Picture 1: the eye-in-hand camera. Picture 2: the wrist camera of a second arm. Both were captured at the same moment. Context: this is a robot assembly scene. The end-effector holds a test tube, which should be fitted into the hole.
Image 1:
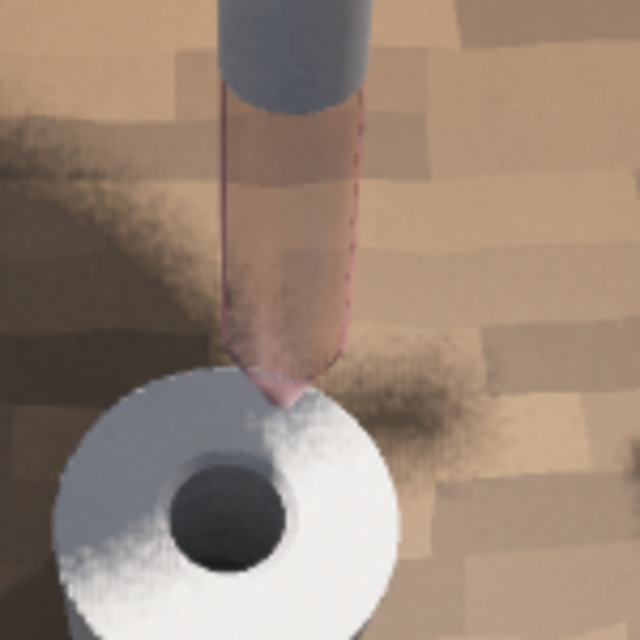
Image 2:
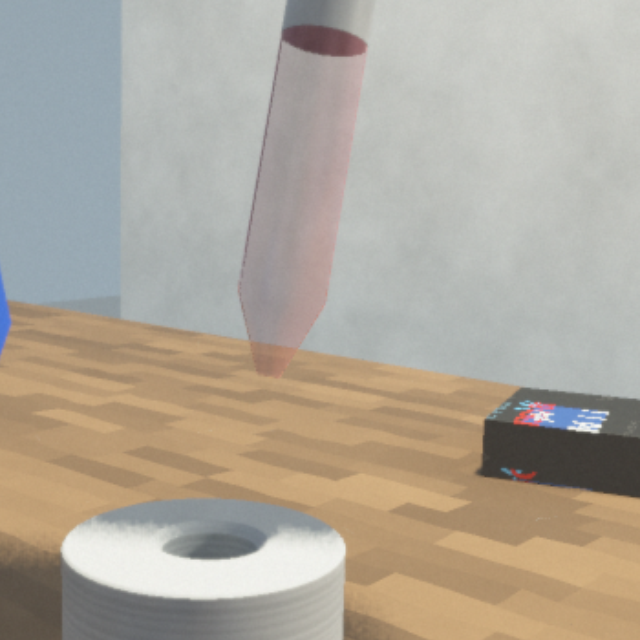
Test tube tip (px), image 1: (282, 395)
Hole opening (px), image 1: (227, 515)
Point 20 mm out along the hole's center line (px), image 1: (234, 467)
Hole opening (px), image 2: (209, 539)
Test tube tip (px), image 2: (268, 376)
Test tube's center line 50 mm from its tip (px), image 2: (320, 66)
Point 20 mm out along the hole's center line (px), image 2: (211, 415)
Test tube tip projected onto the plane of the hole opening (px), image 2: (264, 536)
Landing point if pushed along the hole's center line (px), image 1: (268, 464)
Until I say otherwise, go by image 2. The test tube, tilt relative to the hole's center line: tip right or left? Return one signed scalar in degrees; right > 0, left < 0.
-9
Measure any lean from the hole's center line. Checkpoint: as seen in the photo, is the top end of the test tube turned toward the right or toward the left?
right
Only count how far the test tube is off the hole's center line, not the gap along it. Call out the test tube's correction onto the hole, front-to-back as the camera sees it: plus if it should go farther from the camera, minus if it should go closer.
-1 mm
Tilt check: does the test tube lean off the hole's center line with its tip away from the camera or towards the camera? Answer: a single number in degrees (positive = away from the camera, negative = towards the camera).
-12
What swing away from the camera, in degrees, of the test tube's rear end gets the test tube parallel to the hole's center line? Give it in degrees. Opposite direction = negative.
-12
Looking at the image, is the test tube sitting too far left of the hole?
No
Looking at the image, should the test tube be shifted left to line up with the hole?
Yes
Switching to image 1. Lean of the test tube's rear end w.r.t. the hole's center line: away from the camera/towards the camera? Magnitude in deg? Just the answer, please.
Away, 14°
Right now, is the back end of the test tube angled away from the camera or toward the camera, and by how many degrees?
Away from the camera, 14 degrees
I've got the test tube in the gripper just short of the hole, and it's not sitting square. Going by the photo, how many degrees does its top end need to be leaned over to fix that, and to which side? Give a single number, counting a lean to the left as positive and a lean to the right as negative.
-4°
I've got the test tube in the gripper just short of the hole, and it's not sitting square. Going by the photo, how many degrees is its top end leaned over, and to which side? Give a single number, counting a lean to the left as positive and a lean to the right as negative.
4°
